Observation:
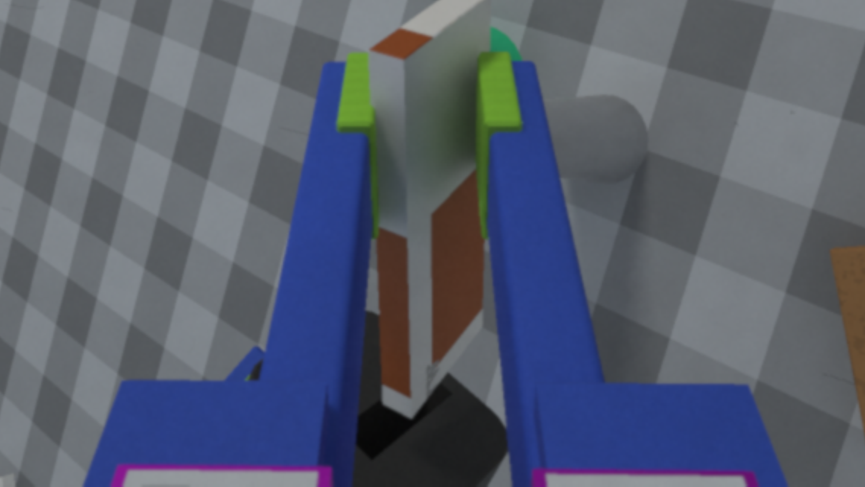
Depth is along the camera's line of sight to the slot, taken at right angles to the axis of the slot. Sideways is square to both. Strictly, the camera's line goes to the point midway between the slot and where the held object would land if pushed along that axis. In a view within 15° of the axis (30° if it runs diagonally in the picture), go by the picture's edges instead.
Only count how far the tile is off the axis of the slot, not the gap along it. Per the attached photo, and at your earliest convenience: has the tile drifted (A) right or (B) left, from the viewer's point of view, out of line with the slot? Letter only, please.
A
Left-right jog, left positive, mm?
1.8 mm
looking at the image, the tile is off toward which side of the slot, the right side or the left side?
the right side
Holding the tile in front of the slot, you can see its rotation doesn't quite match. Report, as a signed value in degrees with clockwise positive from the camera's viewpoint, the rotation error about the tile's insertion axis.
-5 degrees
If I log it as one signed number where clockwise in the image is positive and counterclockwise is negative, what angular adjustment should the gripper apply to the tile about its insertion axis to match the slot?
5°
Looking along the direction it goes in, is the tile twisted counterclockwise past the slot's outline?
Yes.
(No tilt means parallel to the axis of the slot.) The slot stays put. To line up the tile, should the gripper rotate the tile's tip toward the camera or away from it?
Rotate the tip 12° toward the camera.
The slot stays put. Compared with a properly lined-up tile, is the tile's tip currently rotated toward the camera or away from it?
The tip is rotated 12° away from the camera.
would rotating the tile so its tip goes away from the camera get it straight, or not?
no
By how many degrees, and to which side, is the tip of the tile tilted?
19° to the right
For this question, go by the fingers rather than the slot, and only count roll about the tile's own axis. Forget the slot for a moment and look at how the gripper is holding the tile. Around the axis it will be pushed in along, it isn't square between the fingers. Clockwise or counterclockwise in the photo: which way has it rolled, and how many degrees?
clockwise, 32 degrees
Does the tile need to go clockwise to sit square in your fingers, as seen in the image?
No
